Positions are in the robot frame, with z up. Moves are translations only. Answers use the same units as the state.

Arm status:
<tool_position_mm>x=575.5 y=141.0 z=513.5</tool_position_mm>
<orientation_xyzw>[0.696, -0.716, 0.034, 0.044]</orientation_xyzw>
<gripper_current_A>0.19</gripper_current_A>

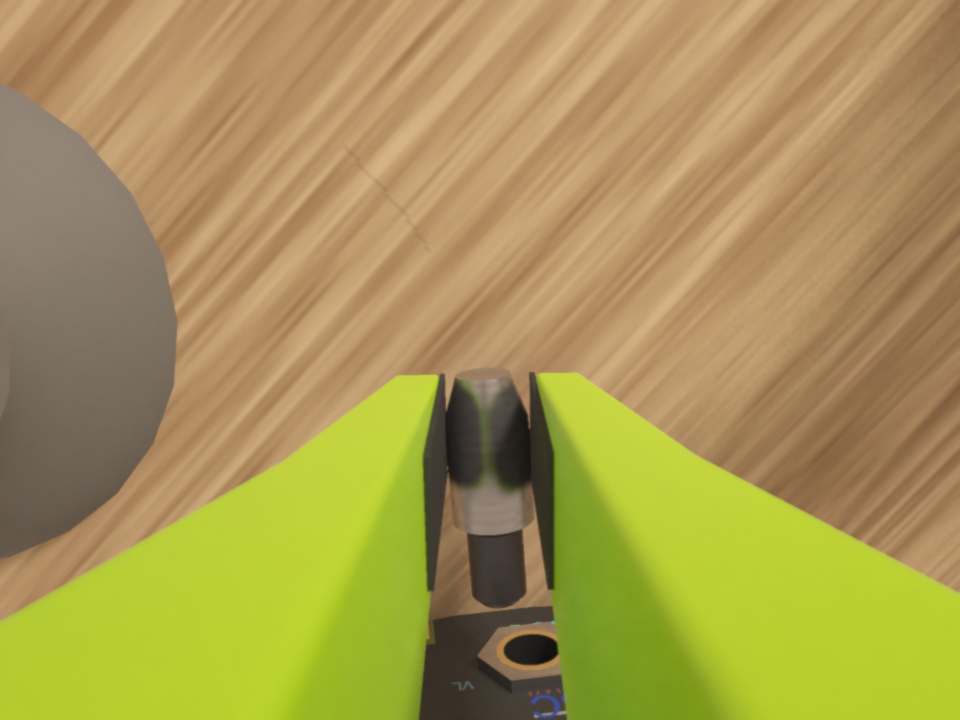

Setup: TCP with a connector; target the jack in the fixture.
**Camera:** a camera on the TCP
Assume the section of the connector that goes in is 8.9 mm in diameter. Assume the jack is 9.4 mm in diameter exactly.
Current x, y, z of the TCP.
x=575.5 y=141.0 z=513.5
